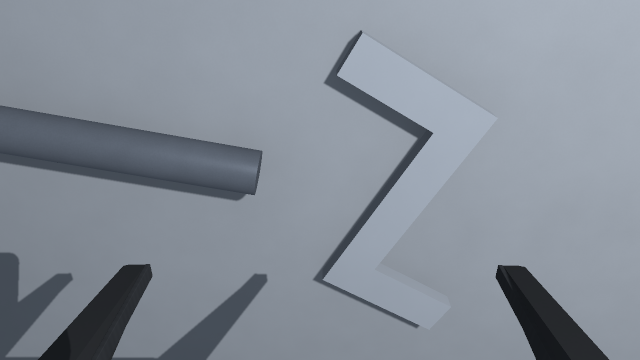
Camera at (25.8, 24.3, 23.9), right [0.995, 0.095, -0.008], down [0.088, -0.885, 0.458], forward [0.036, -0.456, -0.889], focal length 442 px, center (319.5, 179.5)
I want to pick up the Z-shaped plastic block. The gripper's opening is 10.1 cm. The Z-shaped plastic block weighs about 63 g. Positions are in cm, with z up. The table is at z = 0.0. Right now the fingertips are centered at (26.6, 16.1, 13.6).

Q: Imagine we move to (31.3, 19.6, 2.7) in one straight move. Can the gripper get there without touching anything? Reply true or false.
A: true

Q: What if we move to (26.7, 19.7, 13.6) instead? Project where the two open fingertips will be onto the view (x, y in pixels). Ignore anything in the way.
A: (144, 157) and (539, 158)

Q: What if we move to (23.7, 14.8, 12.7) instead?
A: (71, 277) and (385, 278)

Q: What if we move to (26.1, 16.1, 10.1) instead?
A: (171, 206) and (448, 207)
